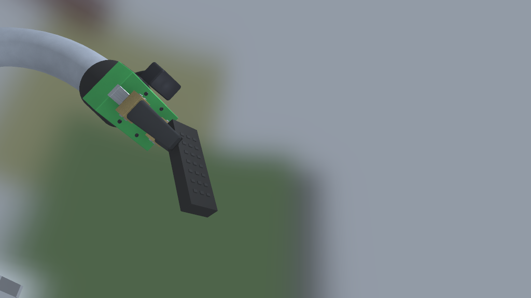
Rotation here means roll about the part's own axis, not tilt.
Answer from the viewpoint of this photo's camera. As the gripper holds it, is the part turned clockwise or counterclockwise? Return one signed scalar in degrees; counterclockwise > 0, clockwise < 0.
18
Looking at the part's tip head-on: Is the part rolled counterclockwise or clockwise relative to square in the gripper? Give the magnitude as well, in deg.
Counterclockwise, 18°
